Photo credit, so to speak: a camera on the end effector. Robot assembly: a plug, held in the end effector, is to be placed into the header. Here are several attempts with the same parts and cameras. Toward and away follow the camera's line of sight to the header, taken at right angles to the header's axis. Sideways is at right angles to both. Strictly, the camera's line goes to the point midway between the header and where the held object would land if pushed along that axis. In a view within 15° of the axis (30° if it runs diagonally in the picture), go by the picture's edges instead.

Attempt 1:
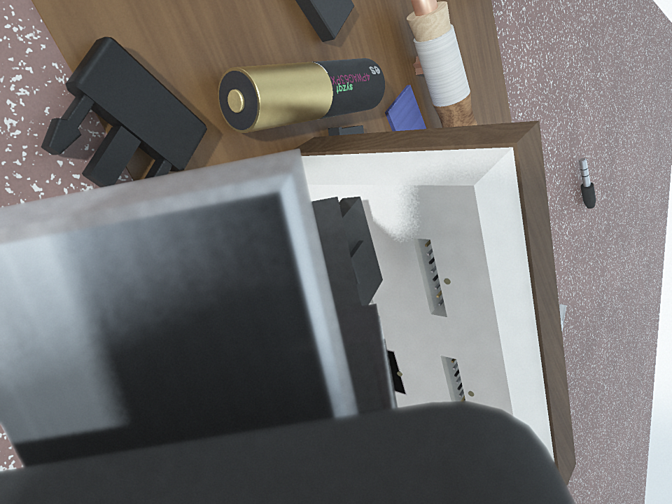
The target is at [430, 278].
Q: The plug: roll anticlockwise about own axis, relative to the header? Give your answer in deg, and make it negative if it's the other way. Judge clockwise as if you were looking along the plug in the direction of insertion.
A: 0.0

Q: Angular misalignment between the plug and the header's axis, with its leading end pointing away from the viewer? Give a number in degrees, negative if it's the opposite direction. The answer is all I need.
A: 11.7

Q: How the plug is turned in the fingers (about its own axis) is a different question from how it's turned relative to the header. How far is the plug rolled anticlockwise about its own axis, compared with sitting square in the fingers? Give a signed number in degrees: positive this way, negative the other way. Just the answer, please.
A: 2.2

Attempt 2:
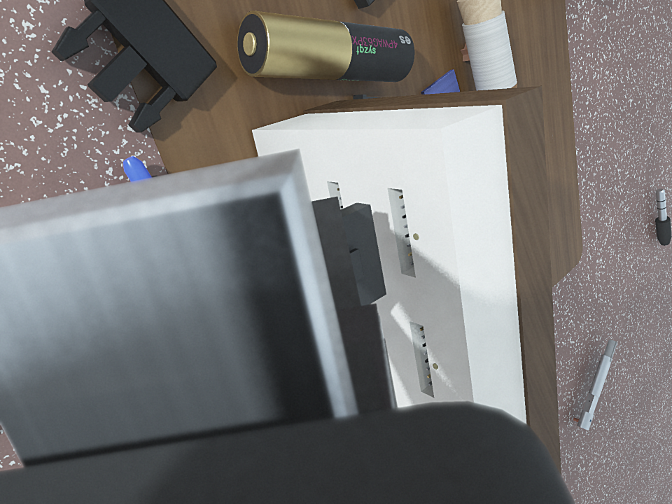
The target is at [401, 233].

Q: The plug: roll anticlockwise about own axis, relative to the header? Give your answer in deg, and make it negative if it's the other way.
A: 0.0

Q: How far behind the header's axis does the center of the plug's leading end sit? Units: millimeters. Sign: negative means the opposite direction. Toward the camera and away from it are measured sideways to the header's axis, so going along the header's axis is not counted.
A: 0.0

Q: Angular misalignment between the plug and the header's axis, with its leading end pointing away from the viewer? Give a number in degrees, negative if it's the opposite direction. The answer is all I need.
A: 0.0

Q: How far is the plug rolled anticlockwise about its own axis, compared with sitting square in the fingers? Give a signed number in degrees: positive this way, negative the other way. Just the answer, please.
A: 0.0

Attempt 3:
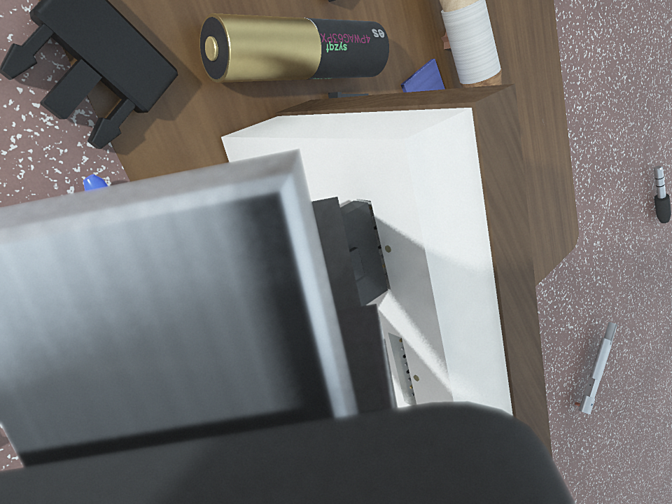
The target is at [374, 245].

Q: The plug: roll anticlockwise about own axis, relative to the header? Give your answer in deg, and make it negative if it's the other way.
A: 0.0

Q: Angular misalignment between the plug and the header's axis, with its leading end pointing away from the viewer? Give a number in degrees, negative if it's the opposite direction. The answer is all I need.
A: 0.3

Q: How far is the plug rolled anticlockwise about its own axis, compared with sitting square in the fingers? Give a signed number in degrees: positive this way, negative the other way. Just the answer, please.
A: 0.0

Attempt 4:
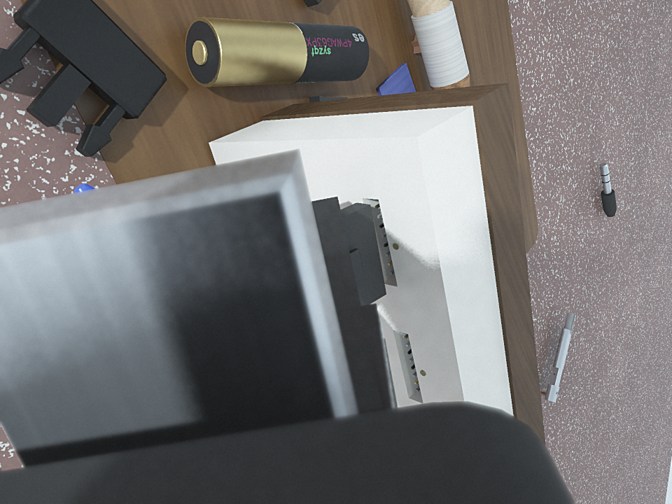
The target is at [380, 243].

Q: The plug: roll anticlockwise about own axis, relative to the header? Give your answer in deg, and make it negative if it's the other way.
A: 0.2

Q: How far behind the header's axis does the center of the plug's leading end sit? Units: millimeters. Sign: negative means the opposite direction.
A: 0.1

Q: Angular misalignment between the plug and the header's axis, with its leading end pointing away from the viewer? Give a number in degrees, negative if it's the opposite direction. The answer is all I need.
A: -3.4

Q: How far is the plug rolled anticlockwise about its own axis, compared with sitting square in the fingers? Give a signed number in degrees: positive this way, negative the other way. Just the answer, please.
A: 0.0
